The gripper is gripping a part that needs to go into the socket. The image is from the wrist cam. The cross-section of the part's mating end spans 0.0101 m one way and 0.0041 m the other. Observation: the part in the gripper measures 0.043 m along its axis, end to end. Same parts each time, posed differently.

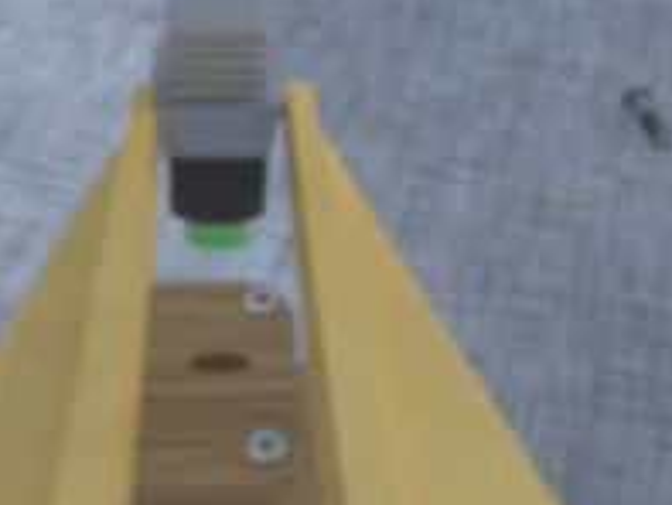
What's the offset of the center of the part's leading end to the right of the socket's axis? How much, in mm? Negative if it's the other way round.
0.0
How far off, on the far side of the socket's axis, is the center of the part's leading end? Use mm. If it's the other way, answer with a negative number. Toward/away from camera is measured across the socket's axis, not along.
0.0
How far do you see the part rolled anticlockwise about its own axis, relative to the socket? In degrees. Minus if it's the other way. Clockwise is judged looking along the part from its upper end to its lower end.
0
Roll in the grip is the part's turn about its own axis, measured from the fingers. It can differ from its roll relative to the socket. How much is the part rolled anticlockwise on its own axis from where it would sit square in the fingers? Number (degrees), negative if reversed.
0
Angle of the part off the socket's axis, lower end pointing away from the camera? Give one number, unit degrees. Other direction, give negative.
0
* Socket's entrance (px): (220, 363)
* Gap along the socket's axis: 28.0 mm

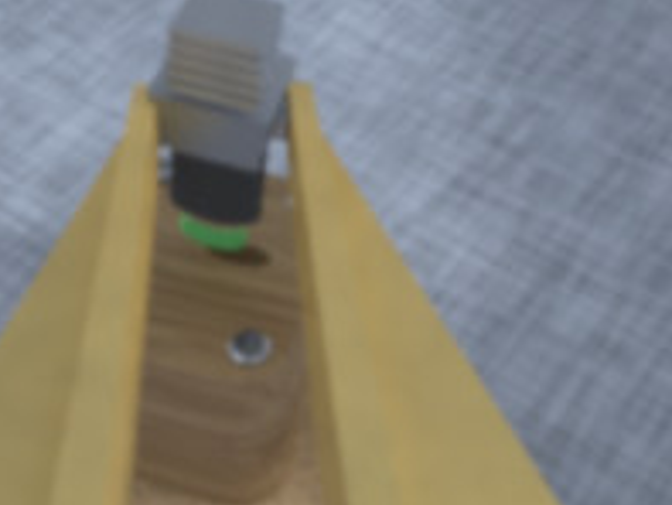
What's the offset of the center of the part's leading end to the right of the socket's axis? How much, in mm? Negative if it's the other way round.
-3.8
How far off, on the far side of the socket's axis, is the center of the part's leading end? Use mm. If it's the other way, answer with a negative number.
+1.5
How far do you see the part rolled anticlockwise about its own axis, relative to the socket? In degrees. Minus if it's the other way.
+1
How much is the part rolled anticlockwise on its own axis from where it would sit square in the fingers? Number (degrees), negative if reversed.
-18
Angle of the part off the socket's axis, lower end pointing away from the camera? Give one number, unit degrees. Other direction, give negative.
+1
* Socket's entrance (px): (239, 253)
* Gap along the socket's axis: 2.3 mm

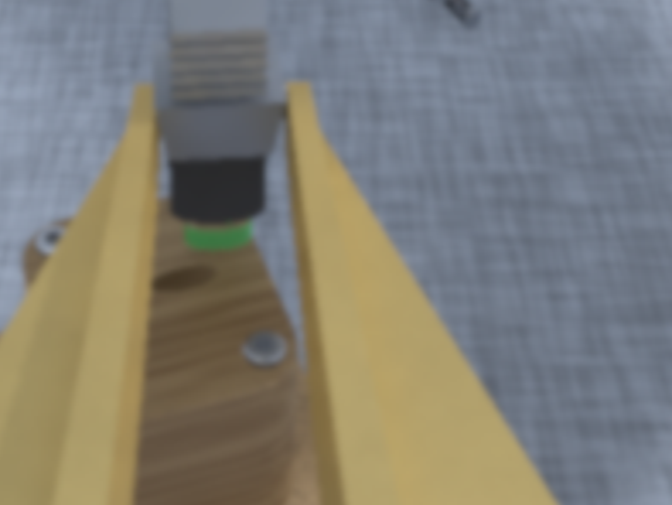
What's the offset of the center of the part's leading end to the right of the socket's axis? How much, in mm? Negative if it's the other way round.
+5.2
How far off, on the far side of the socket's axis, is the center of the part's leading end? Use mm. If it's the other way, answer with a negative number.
+5.3
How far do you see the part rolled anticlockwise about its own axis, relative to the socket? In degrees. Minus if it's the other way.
-13
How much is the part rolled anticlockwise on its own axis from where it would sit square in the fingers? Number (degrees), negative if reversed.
+4
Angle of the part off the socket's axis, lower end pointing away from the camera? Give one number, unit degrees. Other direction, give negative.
+1
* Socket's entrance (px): (183, 278)
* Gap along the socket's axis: 2.3 mm

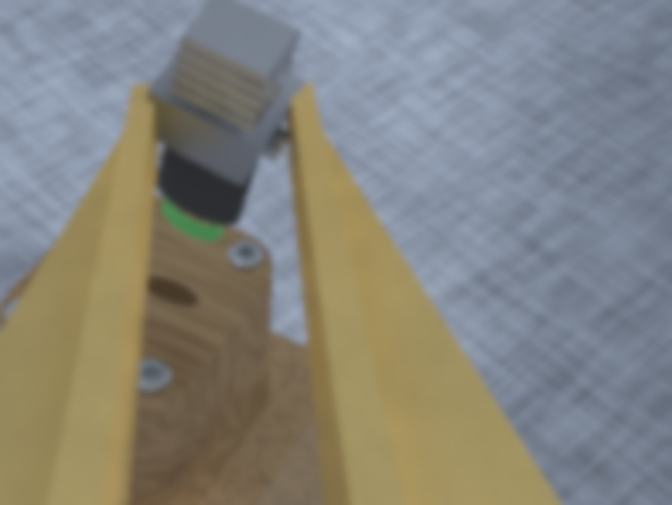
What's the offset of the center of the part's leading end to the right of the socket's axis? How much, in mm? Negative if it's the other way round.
+3.4
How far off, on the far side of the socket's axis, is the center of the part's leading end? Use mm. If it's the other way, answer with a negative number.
-2.3
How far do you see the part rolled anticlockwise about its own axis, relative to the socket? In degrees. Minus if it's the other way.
+4
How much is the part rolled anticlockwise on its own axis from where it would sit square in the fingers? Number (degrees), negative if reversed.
-28
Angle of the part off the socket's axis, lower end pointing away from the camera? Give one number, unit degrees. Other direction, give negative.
+11
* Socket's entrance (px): (170, 290)
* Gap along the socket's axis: 16.9 mm

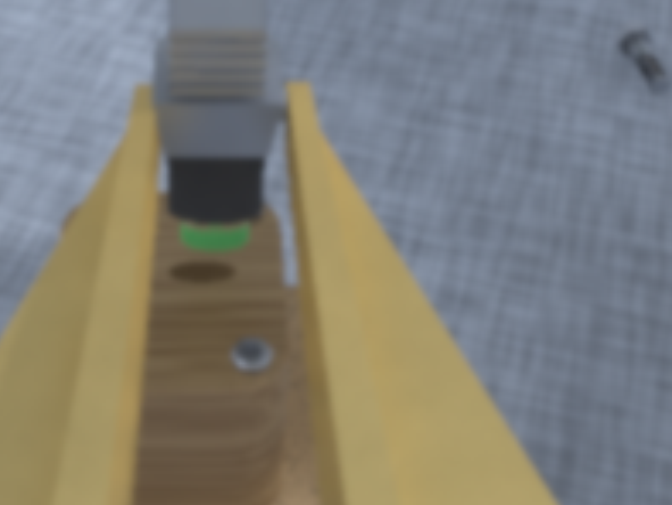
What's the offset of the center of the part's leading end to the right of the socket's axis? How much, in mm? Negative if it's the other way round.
+1.9
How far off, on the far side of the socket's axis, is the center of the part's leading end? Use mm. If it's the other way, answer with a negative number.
+0.2
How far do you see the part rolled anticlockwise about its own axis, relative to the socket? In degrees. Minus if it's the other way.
0
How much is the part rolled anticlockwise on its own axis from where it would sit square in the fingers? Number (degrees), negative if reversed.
0
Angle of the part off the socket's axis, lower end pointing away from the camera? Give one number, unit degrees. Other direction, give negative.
0
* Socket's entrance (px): (202, 271)
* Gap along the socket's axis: 6.4 mm
